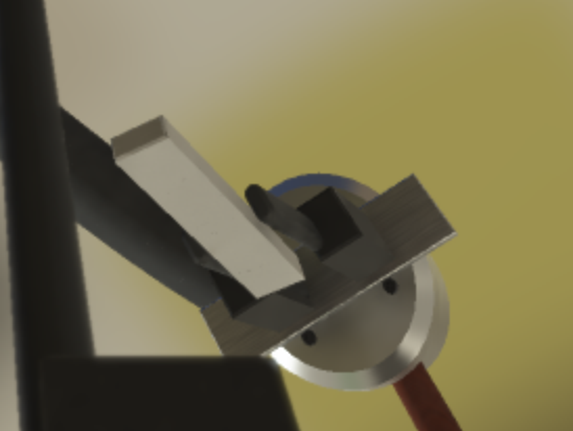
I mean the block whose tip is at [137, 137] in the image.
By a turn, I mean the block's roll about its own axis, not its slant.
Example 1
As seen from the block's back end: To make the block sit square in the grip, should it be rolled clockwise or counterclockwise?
clockwise
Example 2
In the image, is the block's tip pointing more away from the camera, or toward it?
toward
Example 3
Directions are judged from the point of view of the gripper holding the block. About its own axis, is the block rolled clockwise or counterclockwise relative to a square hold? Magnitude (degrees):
9.7° counterclockwise
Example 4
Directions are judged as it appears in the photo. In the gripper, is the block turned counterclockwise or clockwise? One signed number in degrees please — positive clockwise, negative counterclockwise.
+9.7
